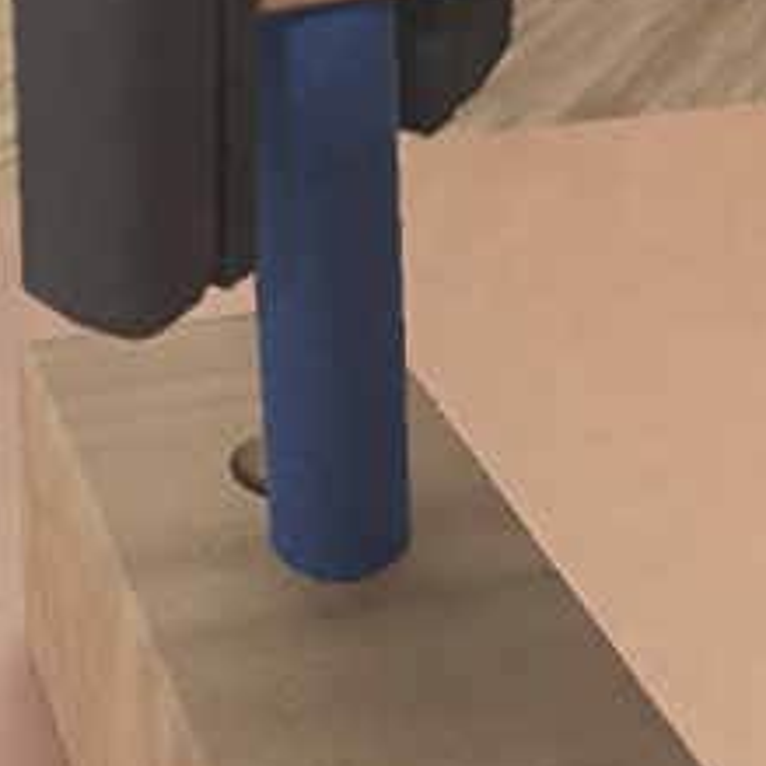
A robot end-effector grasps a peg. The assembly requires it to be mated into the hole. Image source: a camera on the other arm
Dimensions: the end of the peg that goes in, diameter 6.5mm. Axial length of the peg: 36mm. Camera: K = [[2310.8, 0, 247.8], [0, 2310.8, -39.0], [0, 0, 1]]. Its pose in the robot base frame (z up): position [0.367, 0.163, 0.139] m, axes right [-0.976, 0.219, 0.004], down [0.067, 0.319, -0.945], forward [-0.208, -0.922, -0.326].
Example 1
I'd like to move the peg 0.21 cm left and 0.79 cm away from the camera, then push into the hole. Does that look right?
Not yet. Tilt the peg's upper end 3 degrees right and 4 degrees away from the camera, pivoting on its tip. Then make that move, and push it straight in.
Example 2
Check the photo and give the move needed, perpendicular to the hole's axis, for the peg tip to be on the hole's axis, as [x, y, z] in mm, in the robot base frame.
[0.0, -8.2, 0.0]
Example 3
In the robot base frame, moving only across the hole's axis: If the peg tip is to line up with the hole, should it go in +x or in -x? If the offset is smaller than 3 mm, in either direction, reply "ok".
ok
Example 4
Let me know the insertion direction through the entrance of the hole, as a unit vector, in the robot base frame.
[0.00, 0.00, -1.00]
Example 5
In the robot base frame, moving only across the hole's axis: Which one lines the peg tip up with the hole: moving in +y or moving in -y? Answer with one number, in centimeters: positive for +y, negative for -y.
-0.82
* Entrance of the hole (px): (298,464)
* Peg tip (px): (341,550)
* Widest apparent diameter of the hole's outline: 138 px
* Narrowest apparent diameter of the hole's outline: 73 px
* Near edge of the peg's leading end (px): (341,583)
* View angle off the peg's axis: 53 degrees
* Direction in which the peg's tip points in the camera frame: [0.06, 0.92, 0.38]
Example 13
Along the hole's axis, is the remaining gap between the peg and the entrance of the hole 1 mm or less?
Yes
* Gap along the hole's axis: 0.04 cm
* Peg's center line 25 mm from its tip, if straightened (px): (351,41)
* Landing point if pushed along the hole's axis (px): (341,557)
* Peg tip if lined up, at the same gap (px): (298,458)
